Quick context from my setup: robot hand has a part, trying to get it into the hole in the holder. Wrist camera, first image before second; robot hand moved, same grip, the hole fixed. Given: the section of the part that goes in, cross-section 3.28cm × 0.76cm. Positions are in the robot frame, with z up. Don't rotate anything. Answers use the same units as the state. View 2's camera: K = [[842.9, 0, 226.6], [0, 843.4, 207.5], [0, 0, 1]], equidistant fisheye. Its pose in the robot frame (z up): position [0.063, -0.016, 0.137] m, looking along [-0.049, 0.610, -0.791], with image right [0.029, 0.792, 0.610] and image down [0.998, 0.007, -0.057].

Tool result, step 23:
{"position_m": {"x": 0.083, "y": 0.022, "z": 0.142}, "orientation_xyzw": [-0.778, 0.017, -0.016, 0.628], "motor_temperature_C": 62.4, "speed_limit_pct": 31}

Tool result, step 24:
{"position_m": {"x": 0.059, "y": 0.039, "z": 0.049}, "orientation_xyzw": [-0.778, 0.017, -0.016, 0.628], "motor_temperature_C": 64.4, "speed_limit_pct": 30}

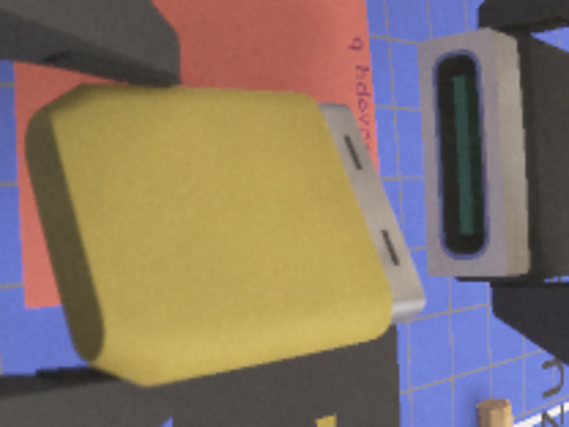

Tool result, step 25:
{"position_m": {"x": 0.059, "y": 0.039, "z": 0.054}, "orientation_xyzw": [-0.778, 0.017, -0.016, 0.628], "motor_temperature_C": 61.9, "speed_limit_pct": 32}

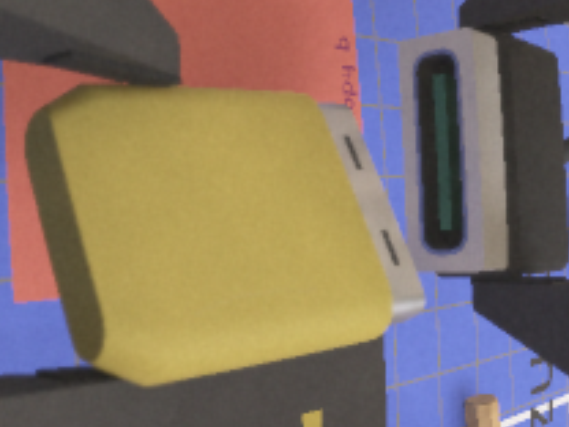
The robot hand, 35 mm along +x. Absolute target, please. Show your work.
Now at {"x": 0.059, "y": 0.039, "z": 0.054}
Move by {"x": 0.035, "y": 0.000, "z": 0.000}
x: 0.059 + 0.035 = 0.094
y: 0.039 + 0.000 = 0.039
z: 0.054 + 0.000 = 0.054
Final answer: {"x": 0.094, "y": 0.039, "z": 0.054}
